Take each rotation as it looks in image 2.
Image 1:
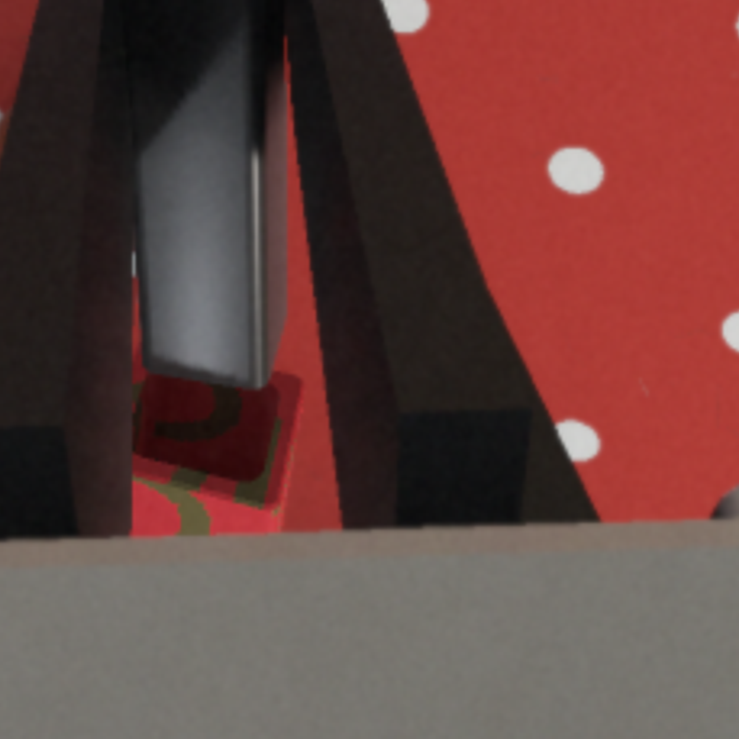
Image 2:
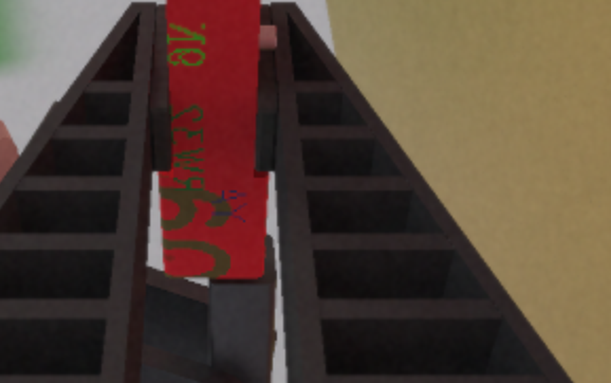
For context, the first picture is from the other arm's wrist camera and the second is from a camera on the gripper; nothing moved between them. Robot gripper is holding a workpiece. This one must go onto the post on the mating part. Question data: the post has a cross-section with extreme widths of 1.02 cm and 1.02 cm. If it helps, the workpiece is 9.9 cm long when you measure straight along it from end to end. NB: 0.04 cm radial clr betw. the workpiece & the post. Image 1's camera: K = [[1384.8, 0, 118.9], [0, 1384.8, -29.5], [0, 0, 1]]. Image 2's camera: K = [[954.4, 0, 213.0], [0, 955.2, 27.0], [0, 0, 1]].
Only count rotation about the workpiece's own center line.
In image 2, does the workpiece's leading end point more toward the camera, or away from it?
Away
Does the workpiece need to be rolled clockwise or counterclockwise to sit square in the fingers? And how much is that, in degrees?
0.0 deg
